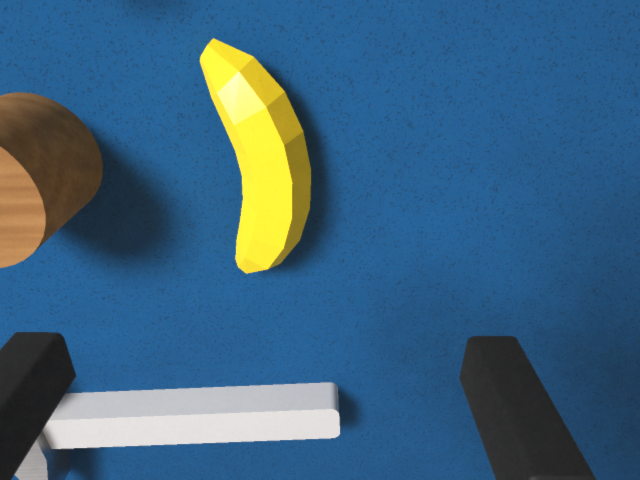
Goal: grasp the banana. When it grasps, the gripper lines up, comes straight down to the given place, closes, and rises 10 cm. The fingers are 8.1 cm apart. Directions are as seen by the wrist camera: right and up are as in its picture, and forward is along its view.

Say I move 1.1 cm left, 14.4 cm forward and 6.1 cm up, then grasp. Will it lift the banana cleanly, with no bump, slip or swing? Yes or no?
Yes

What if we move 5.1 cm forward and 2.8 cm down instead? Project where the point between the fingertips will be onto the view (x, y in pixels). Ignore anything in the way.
(285, 404)

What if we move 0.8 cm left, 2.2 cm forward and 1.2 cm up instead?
(245, 288)

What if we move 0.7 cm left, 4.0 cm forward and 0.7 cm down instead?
(260, 345)
